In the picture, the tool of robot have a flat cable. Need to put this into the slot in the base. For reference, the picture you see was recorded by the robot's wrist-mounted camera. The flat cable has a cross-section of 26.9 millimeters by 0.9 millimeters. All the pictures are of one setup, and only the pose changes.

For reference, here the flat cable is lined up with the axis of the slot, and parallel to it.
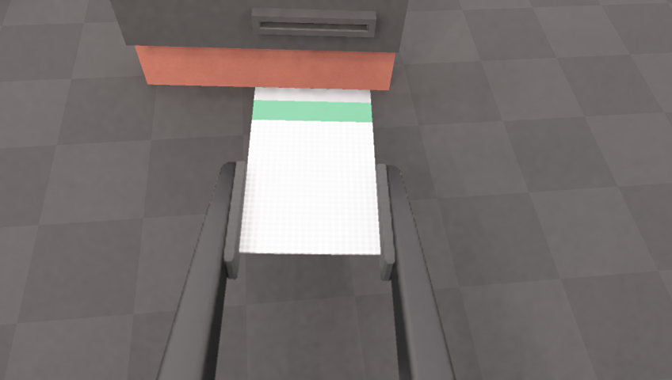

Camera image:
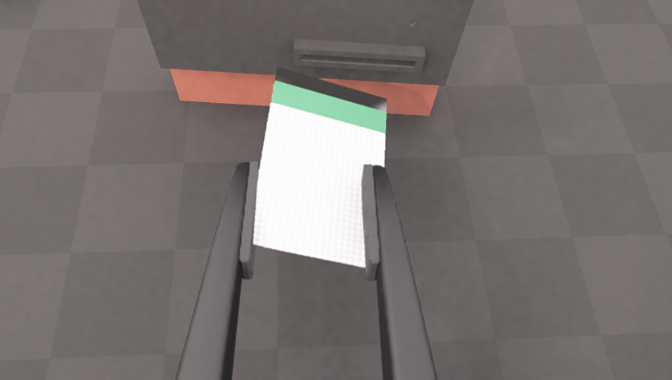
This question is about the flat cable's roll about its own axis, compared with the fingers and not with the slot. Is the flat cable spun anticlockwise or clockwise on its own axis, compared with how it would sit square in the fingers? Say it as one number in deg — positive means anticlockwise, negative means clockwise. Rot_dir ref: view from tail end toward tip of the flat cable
-17
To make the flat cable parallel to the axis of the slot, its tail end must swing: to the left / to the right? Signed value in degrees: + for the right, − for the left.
2
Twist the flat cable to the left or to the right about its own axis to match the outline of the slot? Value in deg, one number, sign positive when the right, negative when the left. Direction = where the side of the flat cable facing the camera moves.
-17
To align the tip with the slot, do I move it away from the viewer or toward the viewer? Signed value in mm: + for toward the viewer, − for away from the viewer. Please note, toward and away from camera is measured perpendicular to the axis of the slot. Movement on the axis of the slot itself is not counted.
-3
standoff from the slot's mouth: 10 mm

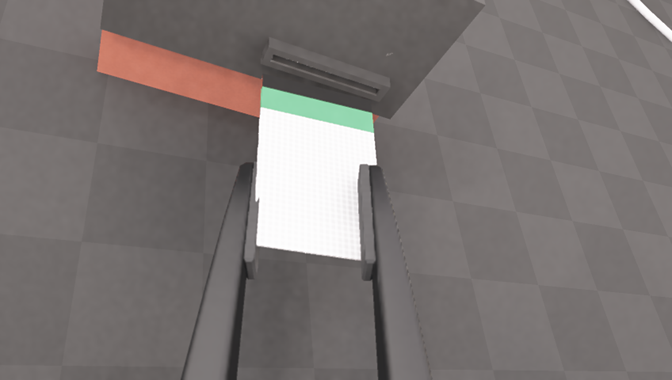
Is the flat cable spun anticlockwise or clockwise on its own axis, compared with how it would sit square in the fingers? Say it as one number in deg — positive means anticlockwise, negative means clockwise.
-19
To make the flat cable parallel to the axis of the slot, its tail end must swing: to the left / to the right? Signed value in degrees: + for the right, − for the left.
-2
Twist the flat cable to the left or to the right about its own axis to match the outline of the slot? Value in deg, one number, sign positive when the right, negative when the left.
3
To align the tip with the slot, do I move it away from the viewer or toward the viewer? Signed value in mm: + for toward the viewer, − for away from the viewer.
-1
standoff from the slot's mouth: 5 mm

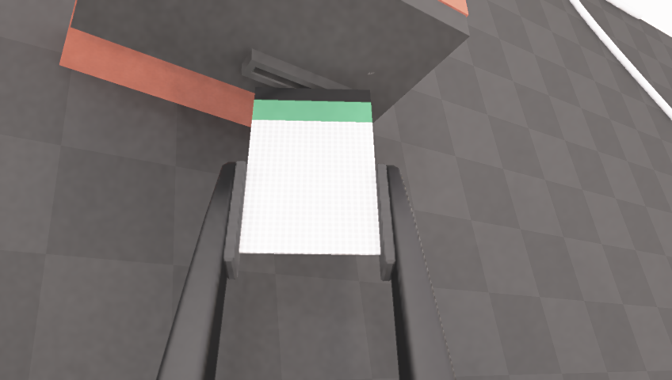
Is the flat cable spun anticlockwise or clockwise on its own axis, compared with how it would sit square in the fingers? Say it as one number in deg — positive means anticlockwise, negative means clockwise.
0
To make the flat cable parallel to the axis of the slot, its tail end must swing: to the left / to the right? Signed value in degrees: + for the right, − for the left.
1
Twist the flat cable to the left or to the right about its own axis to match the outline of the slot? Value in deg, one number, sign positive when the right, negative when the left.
29
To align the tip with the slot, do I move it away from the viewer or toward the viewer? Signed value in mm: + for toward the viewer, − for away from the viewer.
-1
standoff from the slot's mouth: 1 mm

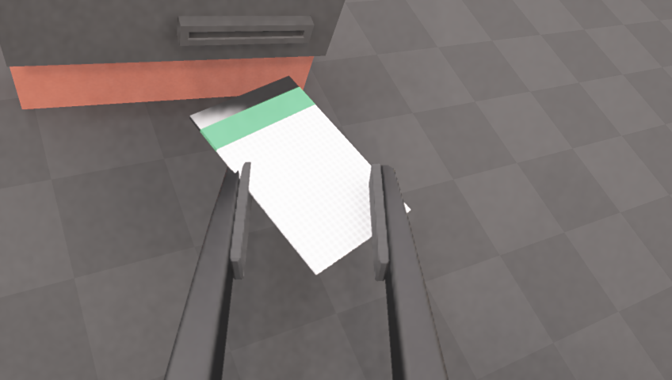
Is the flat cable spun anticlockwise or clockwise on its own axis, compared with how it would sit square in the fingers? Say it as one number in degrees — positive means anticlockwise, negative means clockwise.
-17
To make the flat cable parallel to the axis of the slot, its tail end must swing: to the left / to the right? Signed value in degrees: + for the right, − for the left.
-20
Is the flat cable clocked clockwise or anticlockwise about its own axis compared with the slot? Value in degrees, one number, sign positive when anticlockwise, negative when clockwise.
0
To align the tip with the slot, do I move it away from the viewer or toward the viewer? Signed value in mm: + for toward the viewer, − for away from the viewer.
1
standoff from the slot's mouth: 16 mm

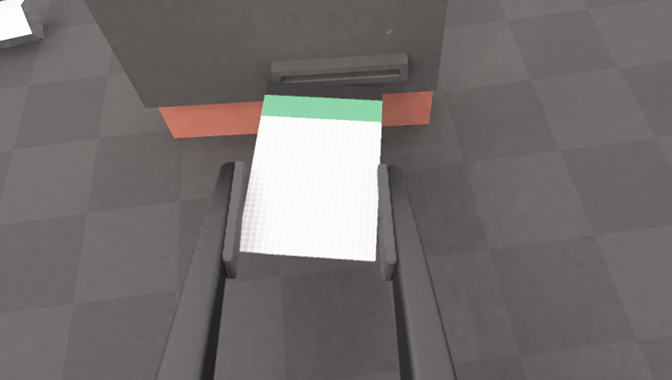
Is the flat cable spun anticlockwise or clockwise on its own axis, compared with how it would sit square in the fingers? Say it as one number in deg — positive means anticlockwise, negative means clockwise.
3
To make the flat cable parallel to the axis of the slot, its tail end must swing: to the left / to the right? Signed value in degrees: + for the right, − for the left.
5
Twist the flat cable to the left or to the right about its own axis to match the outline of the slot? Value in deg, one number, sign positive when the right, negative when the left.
-3
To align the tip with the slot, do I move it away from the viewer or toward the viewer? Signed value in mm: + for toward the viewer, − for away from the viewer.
0
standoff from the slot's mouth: 3 mm
